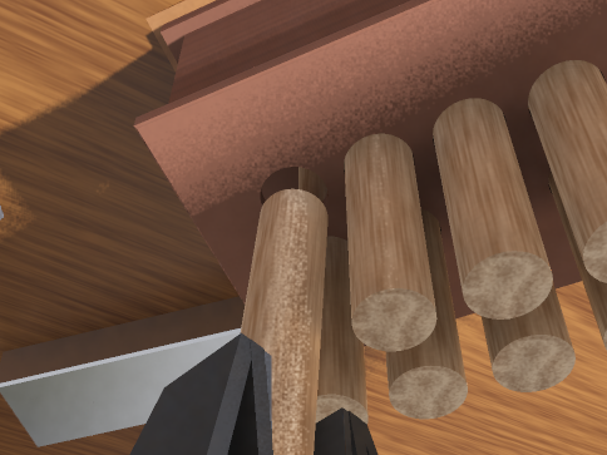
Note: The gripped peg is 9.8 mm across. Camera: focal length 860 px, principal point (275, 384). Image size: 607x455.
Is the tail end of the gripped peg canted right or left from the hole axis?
left

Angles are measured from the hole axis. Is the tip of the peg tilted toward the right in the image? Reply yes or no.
yes

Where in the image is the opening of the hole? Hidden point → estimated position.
(294, 196)

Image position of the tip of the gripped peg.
(293, 218)

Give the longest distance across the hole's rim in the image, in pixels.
68 px

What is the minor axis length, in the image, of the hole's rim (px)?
58 px

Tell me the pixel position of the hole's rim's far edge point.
(293, 224)

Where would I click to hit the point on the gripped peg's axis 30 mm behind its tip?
(278, 359)

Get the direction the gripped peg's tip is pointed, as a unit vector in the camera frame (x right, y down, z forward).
[0.08, -0.69, 0.72]

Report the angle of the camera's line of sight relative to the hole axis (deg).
34°

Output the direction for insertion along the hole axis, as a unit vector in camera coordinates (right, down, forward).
[0.03, -0.72, 0.70]

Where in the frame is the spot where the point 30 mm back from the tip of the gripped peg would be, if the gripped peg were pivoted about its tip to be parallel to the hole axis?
(290, 365)

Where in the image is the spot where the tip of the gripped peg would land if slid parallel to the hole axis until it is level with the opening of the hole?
(294, 196)
